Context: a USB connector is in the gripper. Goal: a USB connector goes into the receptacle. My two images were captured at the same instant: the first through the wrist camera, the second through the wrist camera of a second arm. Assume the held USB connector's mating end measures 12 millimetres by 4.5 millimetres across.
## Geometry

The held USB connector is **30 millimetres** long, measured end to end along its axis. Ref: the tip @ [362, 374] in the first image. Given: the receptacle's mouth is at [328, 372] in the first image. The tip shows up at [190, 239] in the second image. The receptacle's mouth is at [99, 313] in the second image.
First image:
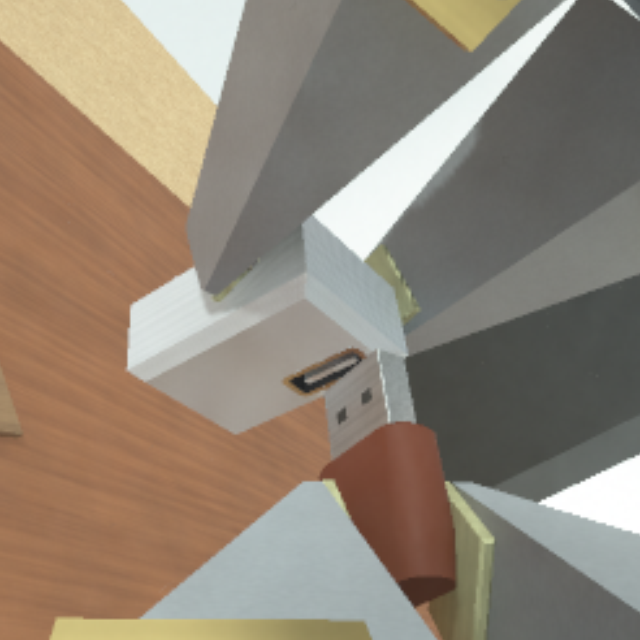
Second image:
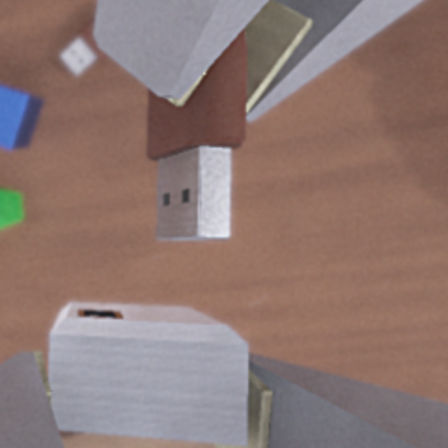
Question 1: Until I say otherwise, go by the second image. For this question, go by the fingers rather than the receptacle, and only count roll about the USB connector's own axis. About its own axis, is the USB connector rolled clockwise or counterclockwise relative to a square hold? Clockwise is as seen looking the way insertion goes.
Clockwise
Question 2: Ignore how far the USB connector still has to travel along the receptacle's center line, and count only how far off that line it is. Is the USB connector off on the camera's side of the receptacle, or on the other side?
the camera's side
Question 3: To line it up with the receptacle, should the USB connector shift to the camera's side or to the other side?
the other side
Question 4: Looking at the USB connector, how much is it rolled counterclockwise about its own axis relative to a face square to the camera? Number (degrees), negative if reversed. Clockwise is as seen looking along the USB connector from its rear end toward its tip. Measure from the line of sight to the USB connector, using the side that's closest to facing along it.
29
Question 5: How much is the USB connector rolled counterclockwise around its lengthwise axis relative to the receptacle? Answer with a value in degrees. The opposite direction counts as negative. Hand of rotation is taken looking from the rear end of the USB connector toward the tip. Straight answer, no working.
20
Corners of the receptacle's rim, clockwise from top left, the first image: [287, 380], [352, 350], [370, 364], [305, 393]
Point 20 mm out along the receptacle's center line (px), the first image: [342, 487]
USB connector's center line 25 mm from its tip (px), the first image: [389, 554]
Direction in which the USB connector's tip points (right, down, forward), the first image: [0.00, -0.78, 0.62]
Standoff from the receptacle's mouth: 12 mm
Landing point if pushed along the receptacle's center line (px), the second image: [188, 326]
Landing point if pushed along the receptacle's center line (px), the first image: [352, 305]
